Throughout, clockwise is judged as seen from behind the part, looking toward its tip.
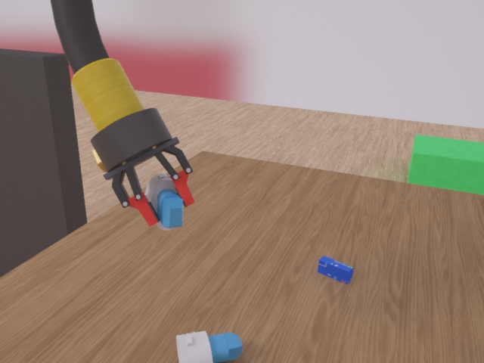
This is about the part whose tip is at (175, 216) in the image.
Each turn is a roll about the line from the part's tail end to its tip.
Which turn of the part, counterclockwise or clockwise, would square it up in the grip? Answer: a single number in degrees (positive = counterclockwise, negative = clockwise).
-29
